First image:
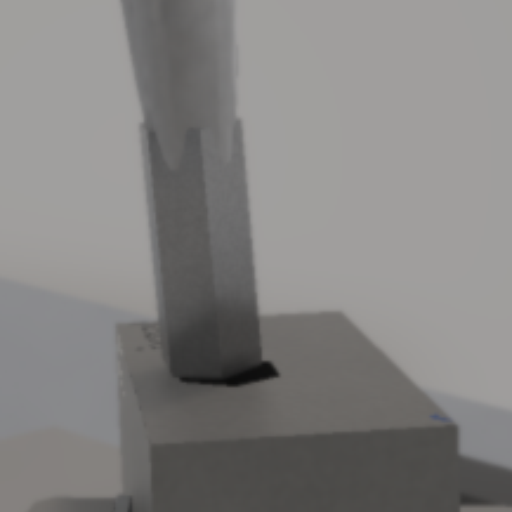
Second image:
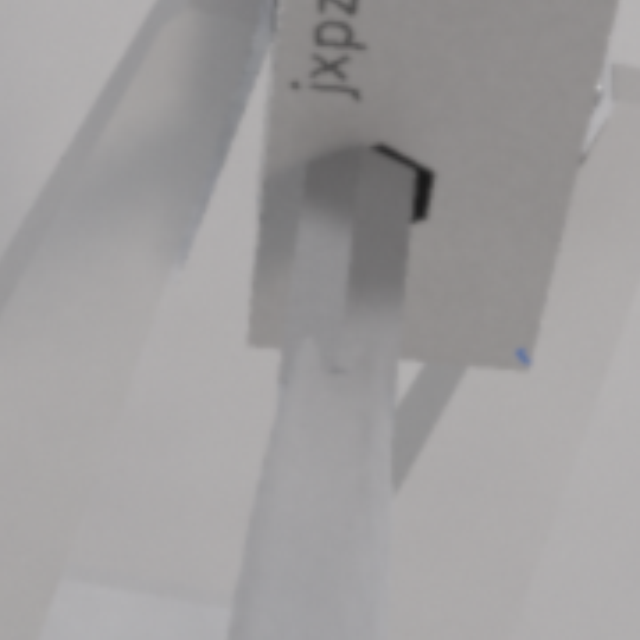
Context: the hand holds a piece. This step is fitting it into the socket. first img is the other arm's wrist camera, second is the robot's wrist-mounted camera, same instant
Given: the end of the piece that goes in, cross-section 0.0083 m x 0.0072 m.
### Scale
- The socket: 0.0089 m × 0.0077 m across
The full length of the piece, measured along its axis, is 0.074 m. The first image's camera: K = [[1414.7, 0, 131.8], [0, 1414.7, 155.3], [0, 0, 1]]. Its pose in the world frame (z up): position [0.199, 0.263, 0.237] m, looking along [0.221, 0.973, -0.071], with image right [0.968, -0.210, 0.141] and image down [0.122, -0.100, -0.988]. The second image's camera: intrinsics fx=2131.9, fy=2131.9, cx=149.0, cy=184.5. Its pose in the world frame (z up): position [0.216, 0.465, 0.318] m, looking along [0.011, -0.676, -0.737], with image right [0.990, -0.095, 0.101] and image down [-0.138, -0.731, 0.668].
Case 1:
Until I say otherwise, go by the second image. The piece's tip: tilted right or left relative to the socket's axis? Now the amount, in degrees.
right, 4°
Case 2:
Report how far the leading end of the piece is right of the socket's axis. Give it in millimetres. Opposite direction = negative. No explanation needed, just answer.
-1.0
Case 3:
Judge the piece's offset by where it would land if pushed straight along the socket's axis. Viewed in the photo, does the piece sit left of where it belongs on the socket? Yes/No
Yes
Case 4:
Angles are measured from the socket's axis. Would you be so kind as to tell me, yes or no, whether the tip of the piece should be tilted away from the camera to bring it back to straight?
Yes
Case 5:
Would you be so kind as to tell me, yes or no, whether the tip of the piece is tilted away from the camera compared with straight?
No
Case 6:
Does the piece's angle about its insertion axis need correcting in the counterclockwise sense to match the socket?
No.
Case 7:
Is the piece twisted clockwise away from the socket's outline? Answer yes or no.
No
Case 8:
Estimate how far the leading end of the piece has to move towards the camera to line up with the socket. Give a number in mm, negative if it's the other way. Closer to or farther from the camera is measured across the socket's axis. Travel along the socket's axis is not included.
-1.0
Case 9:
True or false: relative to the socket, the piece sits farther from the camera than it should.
False
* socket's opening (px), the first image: [227, 371]
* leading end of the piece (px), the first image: [212, 363]
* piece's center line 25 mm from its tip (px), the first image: [182, 45]
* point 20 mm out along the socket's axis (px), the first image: [218, 114]
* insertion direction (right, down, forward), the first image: [0.04, 0.99, 0.11]
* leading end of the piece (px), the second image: [360, 185]
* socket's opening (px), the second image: [374, 191]
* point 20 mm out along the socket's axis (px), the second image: [372, 416]
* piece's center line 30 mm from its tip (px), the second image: [318, 558]
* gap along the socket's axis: 0.5 mm
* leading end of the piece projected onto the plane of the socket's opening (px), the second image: [360, 180]
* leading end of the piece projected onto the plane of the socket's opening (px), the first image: [212, 369]
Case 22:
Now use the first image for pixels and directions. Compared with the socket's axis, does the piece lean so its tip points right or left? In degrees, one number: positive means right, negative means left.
3
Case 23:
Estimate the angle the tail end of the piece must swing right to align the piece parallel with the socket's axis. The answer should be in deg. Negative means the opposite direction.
3
